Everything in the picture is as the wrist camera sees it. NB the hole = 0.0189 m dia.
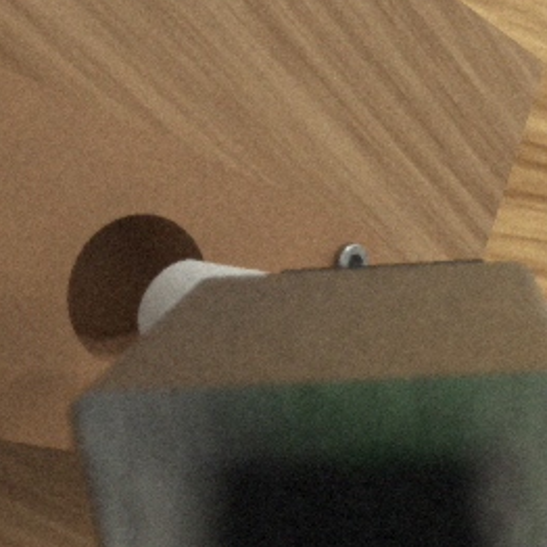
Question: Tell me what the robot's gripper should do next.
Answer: Tilt the gripped object's tail end 10° toward the top of the picture and 12° toward the viewer, pivoting on its leading end. Shift the gripped object 0.001 m away from the viewer. Then guide it straight in.
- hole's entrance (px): (141, 293)
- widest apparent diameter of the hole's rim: 158 px
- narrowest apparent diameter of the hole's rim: 138 px
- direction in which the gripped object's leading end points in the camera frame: [-0.73, -0.46, 0.50]
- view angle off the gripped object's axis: 47°
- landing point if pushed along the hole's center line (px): (133, 289)
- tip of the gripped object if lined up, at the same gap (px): (186, 309)
